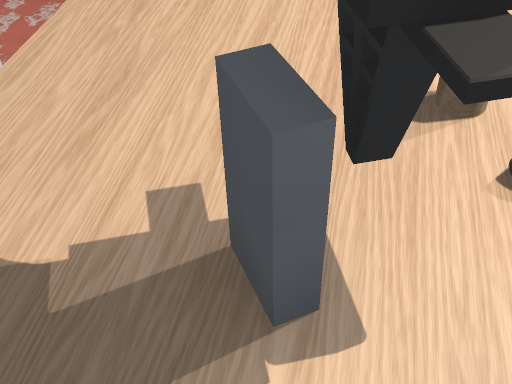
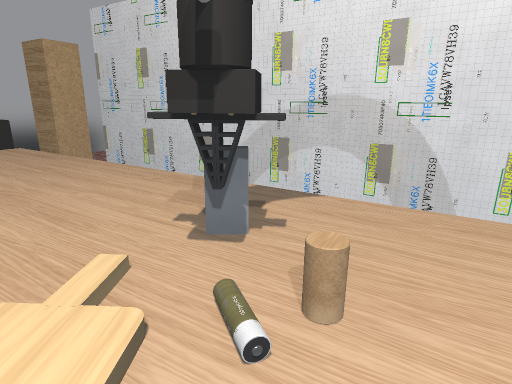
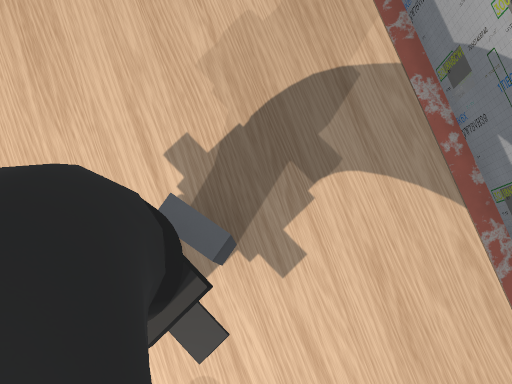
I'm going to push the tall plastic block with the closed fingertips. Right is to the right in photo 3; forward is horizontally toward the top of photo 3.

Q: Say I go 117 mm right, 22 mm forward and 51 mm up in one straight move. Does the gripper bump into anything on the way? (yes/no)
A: yes
